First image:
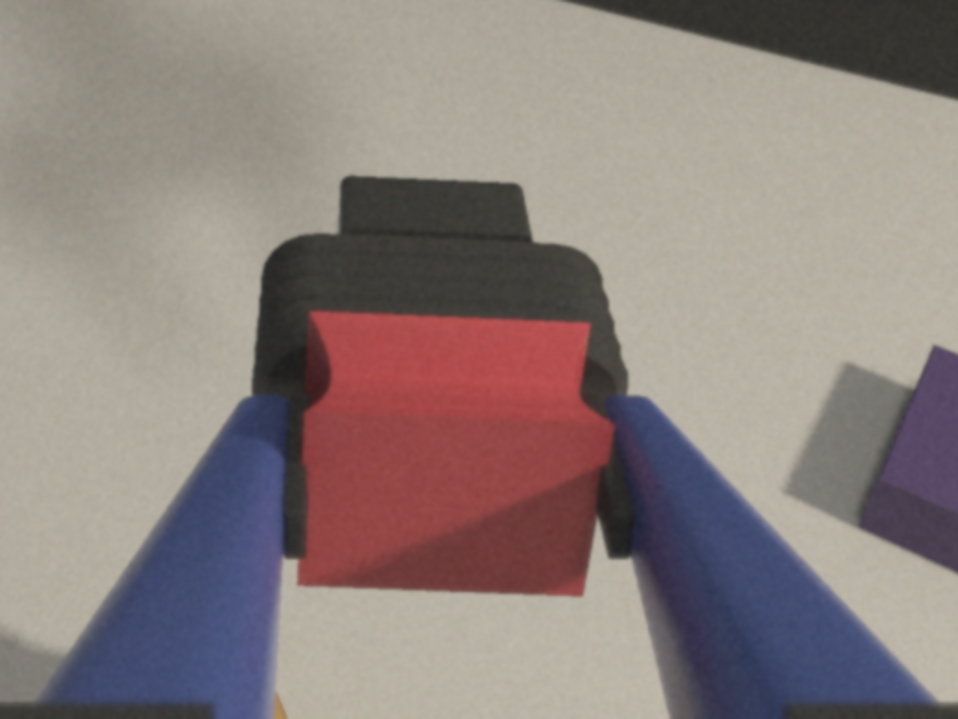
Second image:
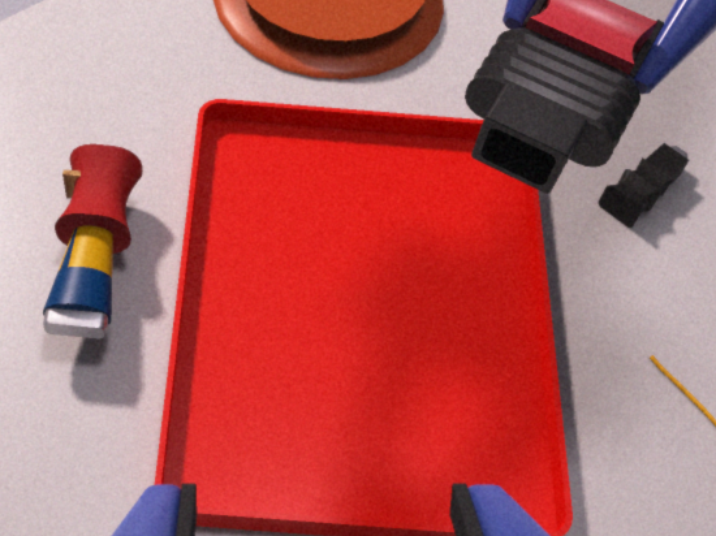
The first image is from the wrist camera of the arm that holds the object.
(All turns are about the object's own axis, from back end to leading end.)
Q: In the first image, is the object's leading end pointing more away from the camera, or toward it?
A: Away
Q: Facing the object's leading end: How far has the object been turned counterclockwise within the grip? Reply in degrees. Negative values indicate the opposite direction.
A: 3.0
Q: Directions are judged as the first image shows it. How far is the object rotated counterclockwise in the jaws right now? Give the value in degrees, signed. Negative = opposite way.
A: -3.0
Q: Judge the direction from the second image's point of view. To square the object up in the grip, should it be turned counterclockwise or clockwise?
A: Clockwise
